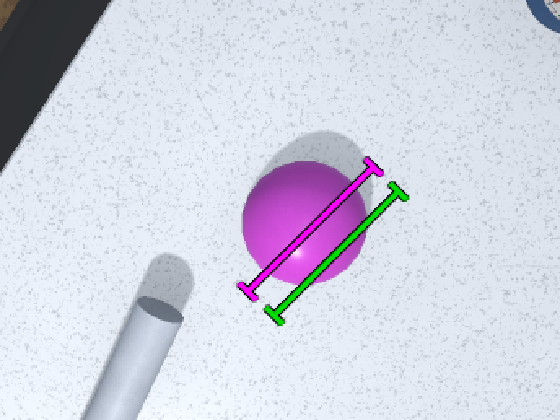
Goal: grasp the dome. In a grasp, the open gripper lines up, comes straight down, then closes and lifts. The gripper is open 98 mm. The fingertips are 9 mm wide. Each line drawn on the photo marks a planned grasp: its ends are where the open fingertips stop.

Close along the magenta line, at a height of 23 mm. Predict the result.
It slips out of the fingers as they lift.
